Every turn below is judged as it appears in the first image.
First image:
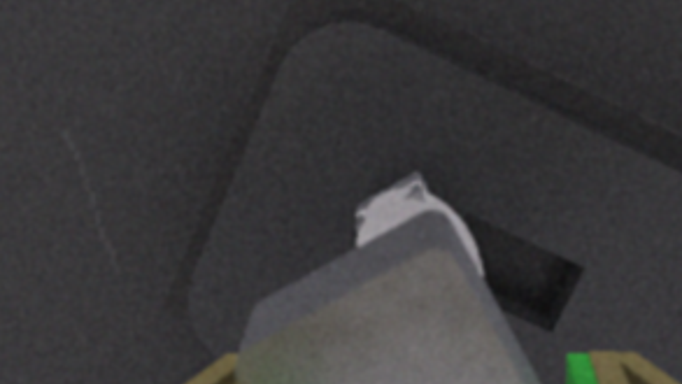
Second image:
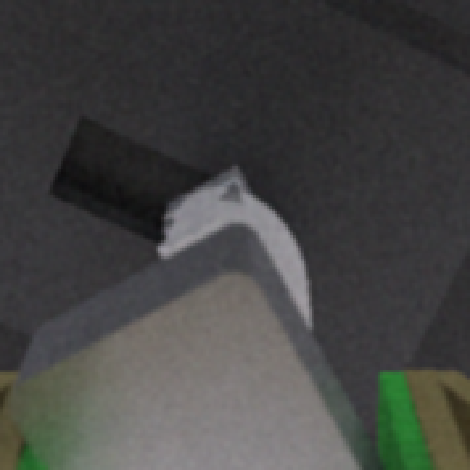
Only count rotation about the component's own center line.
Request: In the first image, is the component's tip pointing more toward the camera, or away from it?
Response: away

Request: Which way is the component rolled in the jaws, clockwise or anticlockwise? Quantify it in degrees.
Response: 29° anticlockwise
